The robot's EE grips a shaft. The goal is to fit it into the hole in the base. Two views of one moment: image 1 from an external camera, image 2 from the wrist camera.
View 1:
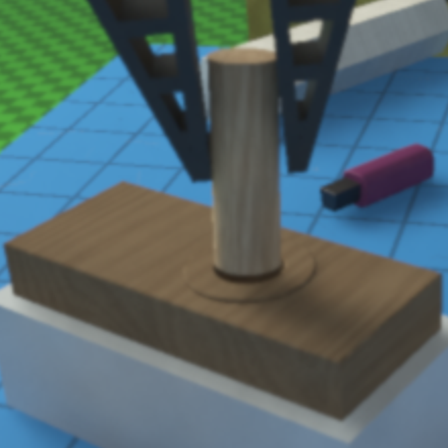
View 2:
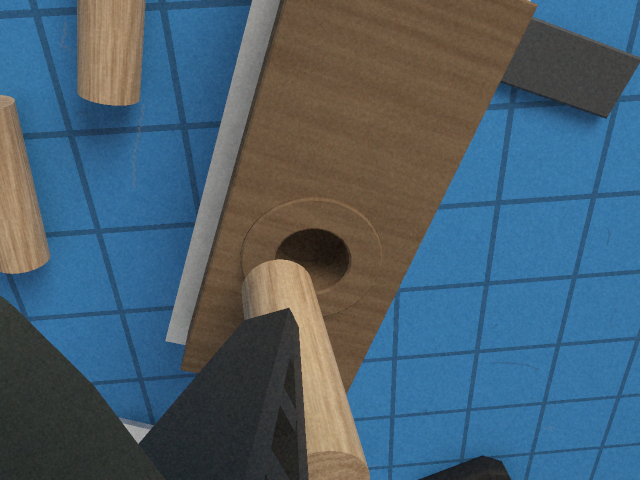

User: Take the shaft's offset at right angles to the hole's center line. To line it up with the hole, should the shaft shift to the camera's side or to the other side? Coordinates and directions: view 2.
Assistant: the camera's side
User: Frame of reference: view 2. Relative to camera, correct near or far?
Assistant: Near
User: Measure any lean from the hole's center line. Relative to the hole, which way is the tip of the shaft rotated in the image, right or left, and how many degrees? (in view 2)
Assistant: Left, 6.4 degrees
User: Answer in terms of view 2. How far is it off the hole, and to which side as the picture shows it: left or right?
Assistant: 7.6 mm to the left
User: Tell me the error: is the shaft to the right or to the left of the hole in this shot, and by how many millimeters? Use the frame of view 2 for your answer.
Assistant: To the left, 7.6 millimeters
